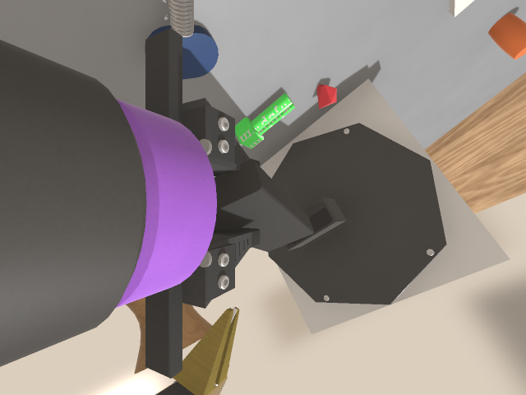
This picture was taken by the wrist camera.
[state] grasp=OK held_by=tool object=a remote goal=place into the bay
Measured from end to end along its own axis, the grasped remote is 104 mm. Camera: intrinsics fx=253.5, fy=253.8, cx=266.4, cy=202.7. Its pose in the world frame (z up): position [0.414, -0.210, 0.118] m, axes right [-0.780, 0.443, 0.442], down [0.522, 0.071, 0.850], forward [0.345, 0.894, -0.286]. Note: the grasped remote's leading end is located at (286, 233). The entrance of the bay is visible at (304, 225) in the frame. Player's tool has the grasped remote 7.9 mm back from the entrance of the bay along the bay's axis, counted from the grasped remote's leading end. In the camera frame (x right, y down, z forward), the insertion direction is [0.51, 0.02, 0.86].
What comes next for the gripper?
Swing the remote's rear end 13° toward the bottom of the picture and 11° to the far side, pivoting on its tip. Twist it 6° counterclockwise, as seen from its rear end. Shift the remote 4.7 mm toward the top of the picture and 13.3 mm to the near side. Then guide it straight in.
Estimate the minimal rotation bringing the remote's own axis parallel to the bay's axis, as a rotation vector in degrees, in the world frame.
[-9, -1, 15]
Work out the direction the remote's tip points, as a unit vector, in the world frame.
[0.16, 0.98, 0.15]
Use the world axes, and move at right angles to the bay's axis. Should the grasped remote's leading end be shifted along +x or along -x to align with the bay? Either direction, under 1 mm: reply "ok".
-x
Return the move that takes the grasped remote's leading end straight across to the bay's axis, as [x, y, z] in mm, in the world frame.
[-14.0, -1.3, 0.3]
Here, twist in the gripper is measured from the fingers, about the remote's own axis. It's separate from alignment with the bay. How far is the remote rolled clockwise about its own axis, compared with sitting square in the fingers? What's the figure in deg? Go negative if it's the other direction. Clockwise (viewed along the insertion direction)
-25
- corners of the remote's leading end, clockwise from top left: (260, 234), (307, 214), (314, 233), (265, 252)
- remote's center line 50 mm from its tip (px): (262, 220)
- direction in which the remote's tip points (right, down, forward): [0.37, 0.28, 0.89]
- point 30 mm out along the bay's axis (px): (288, 227)
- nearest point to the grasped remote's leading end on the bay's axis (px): (300, 225)
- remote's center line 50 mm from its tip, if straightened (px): (251, 240)
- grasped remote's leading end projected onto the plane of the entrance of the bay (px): (290, 233)
